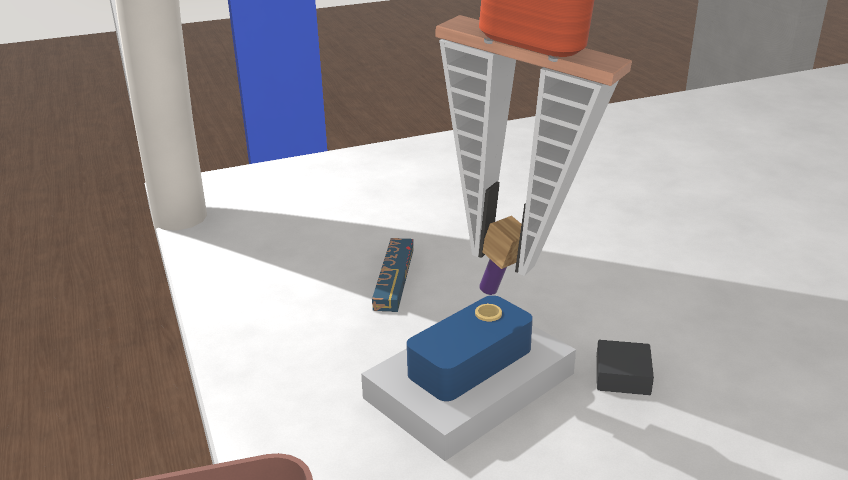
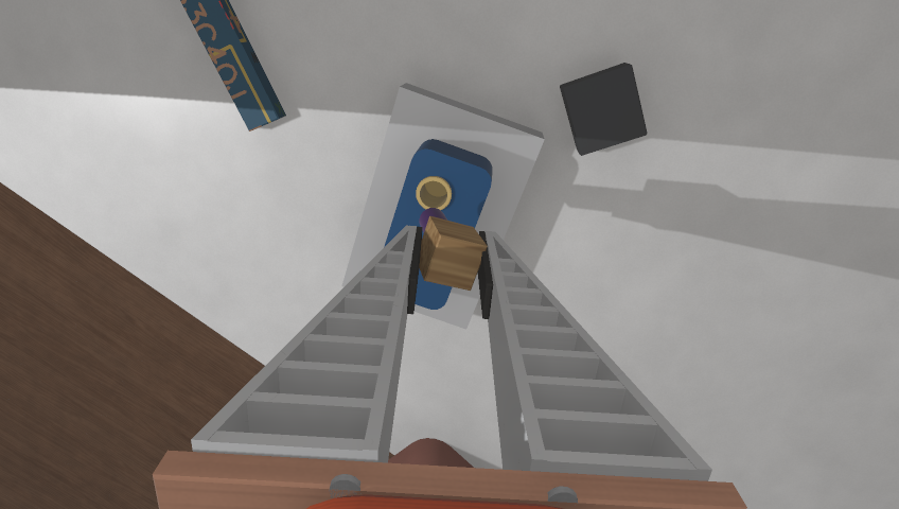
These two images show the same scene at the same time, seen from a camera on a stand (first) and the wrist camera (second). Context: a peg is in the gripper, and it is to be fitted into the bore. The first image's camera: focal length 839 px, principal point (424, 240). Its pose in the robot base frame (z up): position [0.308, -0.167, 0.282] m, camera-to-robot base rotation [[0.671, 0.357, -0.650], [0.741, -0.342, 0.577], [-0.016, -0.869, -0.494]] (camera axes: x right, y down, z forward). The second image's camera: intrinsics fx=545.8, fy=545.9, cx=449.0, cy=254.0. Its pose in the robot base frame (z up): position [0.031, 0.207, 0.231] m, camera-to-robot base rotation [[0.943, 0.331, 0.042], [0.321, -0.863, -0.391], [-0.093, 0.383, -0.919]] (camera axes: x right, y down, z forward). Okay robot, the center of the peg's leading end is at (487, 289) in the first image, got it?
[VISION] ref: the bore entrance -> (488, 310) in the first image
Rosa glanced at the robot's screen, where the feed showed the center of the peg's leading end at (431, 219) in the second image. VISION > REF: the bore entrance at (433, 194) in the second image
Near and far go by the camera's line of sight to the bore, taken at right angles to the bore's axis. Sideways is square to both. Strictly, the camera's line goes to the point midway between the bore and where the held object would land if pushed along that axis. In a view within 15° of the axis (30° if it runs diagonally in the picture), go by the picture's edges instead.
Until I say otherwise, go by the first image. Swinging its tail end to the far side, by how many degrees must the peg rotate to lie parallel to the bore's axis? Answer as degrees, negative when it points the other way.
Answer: 8

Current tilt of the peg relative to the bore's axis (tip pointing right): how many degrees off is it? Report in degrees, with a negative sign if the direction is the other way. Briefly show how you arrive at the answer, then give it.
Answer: Tip at (487, 289)
30 mm back along its center line: (503, 250)
If it were straight, that would be at (488, 244)
The difference has a component of 14.4 px right
At about 1.81 px/mm, that's 14.4 / 1.81 = 8.0 mm
Its tail end leans asin(8.0 / 30) = 15° that way, so its tip points left
Answer: -15

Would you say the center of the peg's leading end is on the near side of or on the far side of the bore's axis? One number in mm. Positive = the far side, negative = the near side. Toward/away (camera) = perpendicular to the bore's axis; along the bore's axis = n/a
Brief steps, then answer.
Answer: The first image: tip at (487, 289), bore at (488, 310)
The second image: tip at (431, 219), bore at (433, 194)
Let g be the gap along the axis, d the offset away from the first image's camera, and s the offset to the right in the first image
s ≈ -0.9 mm
In the first image it looks 12.0 mm out along the axis: 0.82 g + 0.57 d = 12.0
In the second image it looks 9.6 mm out along the axis: 0.31 g - 0.65 d - 0.7 s = 9.6
Solving: g = 18.2 mm, d = -5.1 mm
Answer: -5.1
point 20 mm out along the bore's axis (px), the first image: (489, 282)
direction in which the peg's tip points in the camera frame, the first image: [-0.24, 0.76, 0.61]
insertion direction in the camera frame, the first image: [0.02, 0.87, 0.49]
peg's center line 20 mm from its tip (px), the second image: (441, 236)
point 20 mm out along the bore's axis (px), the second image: (427, 208)
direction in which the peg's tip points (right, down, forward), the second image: [-0.21, -0.38, 0.90]
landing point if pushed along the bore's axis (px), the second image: (436, 205)
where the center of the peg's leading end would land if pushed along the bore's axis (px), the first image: (487, 315)
